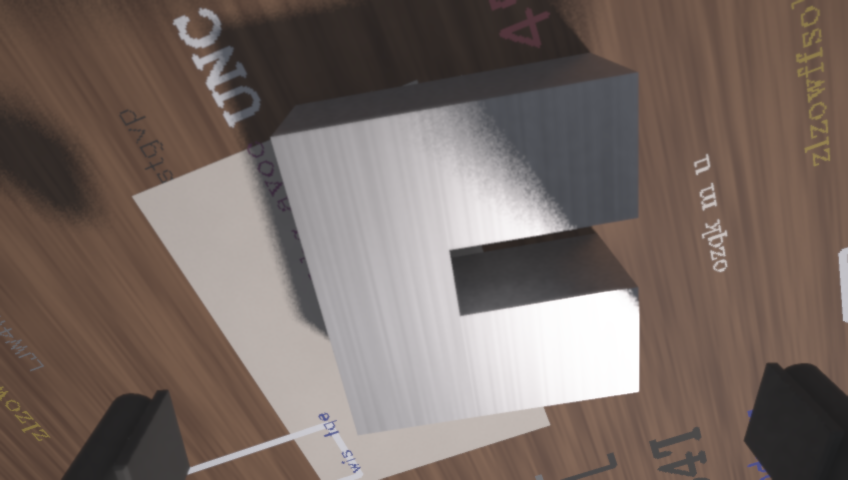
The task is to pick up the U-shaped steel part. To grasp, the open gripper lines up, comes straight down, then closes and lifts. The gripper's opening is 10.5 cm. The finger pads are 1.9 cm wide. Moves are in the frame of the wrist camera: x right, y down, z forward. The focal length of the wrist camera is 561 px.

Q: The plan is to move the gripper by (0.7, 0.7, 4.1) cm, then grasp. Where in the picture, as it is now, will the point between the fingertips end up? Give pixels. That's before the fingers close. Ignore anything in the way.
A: (483, 392)

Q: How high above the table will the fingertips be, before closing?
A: 1.6 cm

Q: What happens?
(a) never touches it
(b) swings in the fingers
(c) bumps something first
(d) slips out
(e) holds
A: d

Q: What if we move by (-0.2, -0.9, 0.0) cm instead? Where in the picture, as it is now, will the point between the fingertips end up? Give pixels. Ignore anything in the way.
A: (462, 366)

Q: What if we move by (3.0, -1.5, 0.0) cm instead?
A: (637, 333)

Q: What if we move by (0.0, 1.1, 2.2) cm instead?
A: (462, 433)

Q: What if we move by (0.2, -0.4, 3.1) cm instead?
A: (468, 358)
